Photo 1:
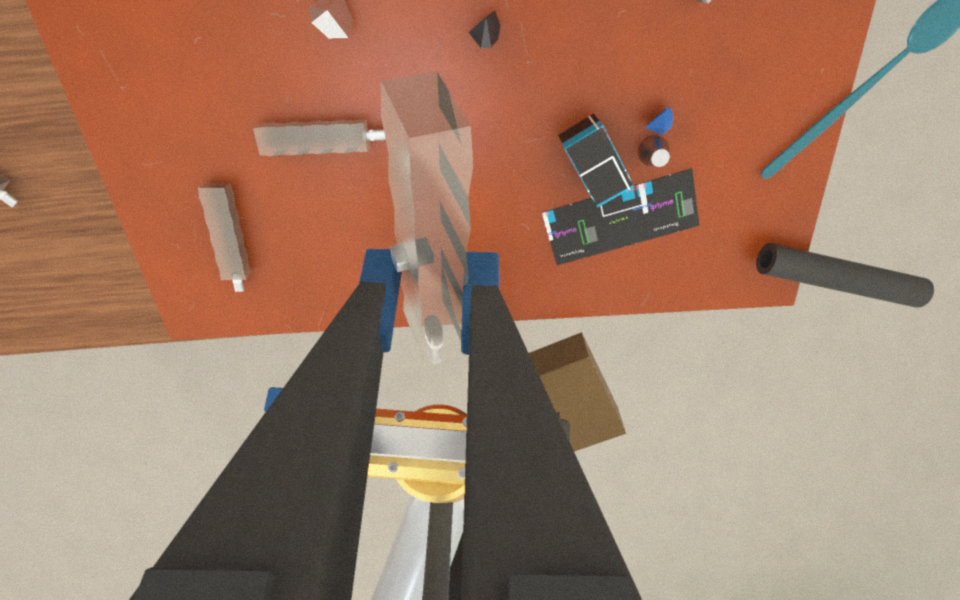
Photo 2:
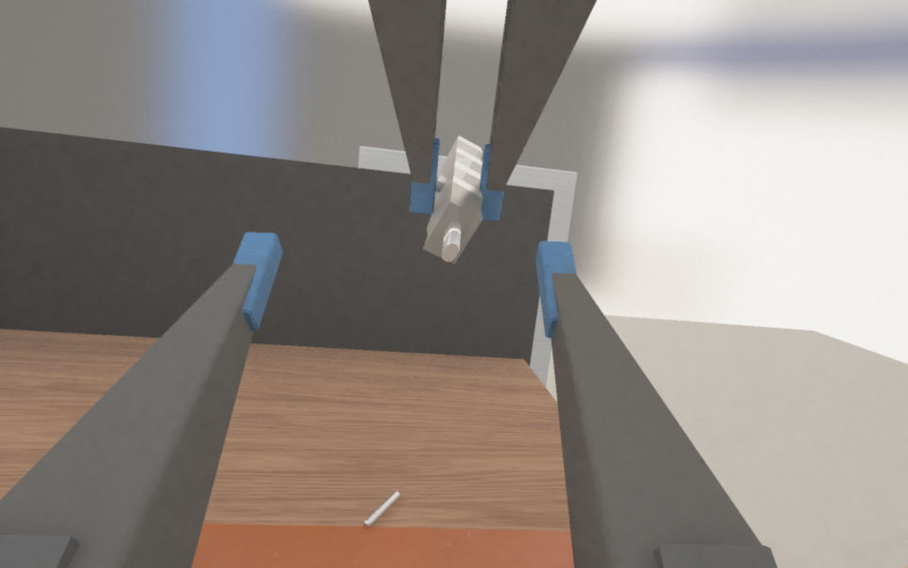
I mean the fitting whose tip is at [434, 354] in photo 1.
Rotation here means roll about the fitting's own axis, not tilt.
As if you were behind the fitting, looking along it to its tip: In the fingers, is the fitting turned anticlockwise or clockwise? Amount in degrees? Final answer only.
Anticlockwise, 22°
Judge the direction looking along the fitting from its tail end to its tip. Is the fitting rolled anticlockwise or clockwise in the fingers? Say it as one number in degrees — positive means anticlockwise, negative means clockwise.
22
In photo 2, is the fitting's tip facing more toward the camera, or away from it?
Toward
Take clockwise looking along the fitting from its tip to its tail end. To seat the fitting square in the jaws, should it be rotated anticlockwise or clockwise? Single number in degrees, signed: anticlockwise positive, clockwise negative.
22
